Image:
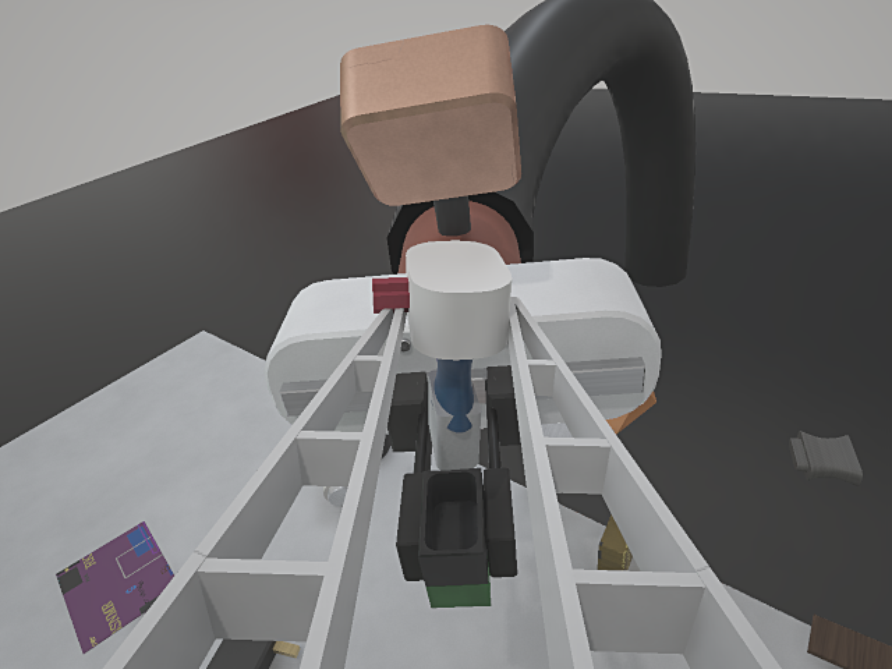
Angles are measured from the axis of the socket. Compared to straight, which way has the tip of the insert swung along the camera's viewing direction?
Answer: Toward the camera
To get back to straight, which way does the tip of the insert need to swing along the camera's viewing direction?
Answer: Away from the camera
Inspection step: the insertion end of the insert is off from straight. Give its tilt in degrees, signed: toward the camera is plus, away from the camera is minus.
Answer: 10°
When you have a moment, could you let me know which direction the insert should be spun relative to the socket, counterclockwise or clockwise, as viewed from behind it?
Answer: Clockwise
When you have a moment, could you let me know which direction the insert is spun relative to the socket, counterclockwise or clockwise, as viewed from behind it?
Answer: Counterclockwise
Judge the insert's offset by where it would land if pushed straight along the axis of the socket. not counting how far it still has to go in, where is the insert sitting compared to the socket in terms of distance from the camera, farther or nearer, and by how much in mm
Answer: farther, 8.7 mm
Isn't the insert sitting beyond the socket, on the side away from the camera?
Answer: Yes
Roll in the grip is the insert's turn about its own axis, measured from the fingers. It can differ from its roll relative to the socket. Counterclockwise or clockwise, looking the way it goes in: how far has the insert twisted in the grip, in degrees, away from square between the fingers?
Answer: counterclockwise, 9 degrees
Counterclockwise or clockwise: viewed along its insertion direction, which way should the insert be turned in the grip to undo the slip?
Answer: It should be turned clockwise in the grip.
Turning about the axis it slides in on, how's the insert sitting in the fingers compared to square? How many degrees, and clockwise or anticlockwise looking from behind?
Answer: 9 degrees anticlockwise
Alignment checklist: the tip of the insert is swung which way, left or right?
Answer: left
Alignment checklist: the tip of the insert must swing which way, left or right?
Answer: right
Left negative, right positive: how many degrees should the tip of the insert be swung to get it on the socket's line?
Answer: 8°
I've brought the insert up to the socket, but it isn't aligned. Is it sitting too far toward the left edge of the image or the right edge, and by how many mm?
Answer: The right edge, 2.7 mm
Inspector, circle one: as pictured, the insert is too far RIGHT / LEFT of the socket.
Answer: Right
